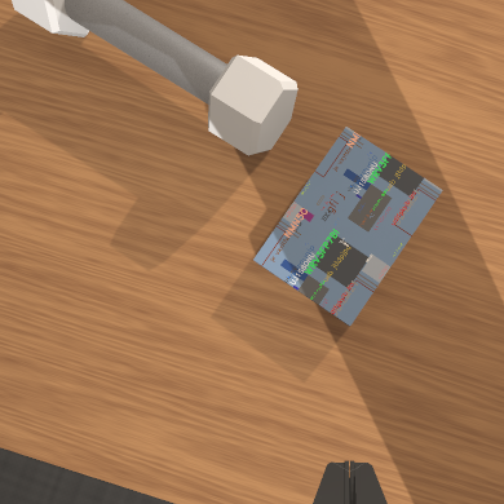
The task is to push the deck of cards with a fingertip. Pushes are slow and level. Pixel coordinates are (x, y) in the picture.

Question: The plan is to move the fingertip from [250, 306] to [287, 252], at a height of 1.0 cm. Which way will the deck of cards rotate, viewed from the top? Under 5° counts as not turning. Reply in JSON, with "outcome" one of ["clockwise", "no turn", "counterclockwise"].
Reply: {"outcome": "clockwise"}
